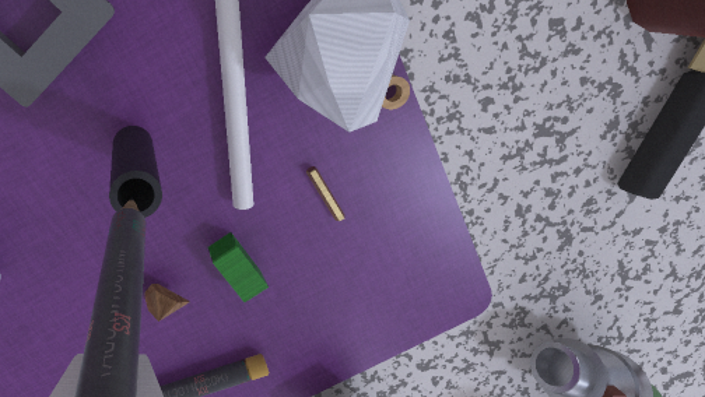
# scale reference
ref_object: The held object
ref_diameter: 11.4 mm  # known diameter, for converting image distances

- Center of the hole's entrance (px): [135, 195]
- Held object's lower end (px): [131, 199]
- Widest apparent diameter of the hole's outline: 37 px
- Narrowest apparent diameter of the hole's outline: 34 px
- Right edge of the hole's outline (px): [154, 194]
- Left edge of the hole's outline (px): [117, 196]
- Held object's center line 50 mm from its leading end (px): [121, 281]
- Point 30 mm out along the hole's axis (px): [138, 236]
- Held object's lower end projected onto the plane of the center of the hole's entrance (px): [131, 196]
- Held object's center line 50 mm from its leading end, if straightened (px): [135, 280]
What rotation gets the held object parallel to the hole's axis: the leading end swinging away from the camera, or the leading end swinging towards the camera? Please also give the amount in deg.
0°
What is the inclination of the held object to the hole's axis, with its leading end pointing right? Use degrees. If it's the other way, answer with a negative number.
4
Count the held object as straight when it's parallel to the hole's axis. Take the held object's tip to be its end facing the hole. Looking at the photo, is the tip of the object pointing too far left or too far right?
It's pointing too far right.
